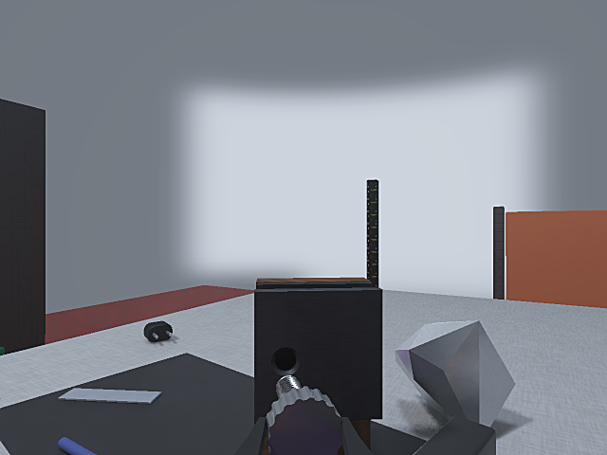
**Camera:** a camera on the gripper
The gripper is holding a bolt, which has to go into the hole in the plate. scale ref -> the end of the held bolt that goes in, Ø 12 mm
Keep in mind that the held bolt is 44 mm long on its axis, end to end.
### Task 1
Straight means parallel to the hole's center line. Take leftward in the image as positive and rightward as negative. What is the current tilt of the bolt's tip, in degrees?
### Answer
7°
